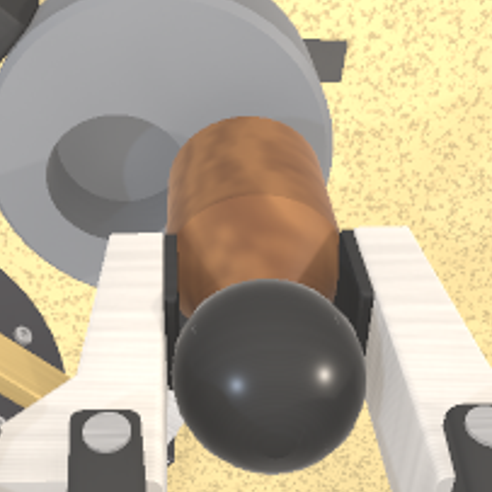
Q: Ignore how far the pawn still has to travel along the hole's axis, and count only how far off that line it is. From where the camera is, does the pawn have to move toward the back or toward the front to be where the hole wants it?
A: back

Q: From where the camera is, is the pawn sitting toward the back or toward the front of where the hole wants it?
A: front

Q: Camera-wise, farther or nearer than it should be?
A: Nearer

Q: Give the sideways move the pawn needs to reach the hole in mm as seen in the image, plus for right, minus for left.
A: -22 mm

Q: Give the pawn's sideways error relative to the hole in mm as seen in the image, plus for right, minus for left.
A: +22 mm

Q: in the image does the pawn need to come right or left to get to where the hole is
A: left
